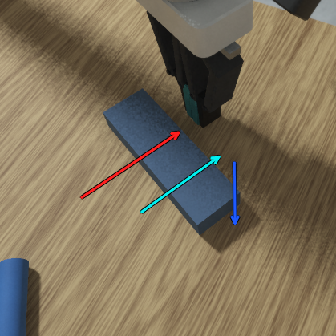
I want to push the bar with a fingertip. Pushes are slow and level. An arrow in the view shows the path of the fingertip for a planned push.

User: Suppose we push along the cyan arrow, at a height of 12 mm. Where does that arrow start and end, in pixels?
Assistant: From (141, 211) to (218, 156)

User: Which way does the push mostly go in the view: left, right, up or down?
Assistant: right

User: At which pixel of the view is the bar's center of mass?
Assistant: (169, 156)

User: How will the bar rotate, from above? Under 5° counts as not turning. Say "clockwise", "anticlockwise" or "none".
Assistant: anticlockwise
